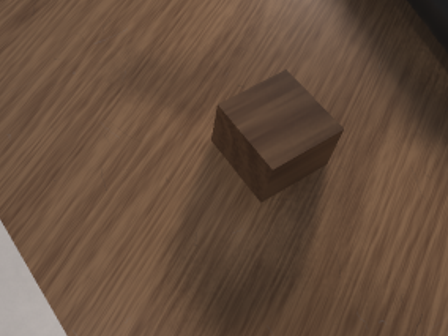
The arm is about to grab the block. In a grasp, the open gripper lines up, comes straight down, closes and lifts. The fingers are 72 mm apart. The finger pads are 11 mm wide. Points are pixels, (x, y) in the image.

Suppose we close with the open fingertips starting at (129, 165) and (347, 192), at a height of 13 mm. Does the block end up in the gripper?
No
